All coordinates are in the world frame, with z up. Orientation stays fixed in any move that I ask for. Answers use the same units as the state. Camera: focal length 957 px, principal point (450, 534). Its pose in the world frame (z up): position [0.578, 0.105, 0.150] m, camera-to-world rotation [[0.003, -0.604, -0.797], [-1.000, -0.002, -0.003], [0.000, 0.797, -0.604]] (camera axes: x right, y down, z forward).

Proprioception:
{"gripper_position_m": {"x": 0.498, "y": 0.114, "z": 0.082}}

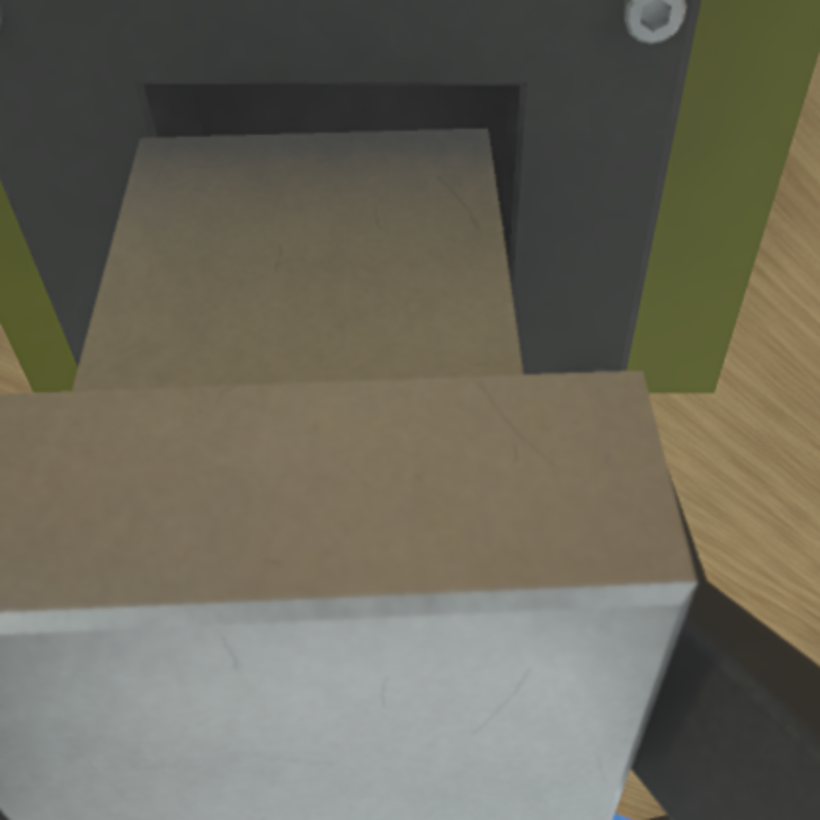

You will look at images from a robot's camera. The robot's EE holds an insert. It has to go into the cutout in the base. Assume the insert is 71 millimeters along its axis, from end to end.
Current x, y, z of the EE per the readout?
{"x": 0.498, "y": 0.114, "z": 0.082}
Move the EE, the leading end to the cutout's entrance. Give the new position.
{"x": 0.497, "y": 0.113, "z": 0.074}
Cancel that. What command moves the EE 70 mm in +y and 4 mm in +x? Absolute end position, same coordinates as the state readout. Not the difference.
{"x": 0.502, "y": 0.184, "z": 0.082}
